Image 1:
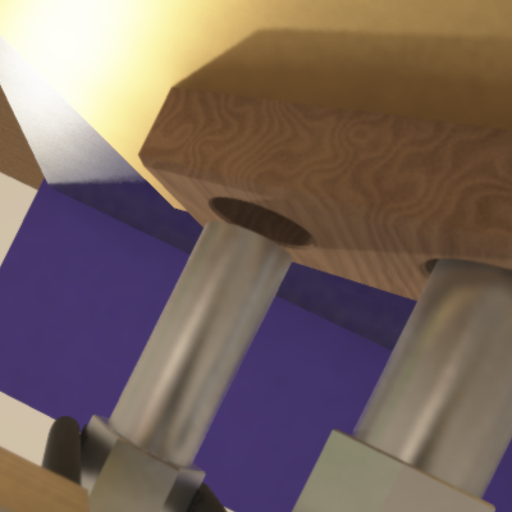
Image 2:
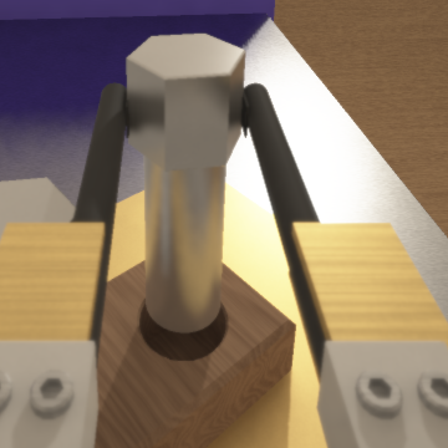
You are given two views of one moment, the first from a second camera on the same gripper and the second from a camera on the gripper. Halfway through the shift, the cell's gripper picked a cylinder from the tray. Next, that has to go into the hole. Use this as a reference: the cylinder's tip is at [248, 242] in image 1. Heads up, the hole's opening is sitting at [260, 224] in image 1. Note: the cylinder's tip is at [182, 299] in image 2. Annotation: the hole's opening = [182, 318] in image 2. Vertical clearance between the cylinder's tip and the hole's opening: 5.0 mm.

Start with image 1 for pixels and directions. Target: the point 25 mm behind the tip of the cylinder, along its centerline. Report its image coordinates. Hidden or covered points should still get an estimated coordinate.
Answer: [206, 326]
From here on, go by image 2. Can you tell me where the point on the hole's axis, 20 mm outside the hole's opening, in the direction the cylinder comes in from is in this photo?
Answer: [183, 269]
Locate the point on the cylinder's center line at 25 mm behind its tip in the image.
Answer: [183, 237]
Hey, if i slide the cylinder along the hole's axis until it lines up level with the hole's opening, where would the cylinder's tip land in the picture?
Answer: [182, 311]
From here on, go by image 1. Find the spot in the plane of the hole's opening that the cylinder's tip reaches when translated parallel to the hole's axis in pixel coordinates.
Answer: [256, 225]
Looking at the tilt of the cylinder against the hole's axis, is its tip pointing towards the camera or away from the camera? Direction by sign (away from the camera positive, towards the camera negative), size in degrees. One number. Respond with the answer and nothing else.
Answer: 0
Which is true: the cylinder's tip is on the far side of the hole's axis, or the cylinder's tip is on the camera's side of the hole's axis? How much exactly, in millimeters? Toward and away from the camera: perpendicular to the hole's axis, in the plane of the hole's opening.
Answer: 3 mm to the far side
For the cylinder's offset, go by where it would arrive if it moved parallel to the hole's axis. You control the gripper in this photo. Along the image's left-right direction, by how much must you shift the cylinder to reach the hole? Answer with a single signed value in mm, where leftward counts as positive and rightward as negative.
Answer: -1 mm
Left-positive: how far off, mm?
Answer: 1 mm
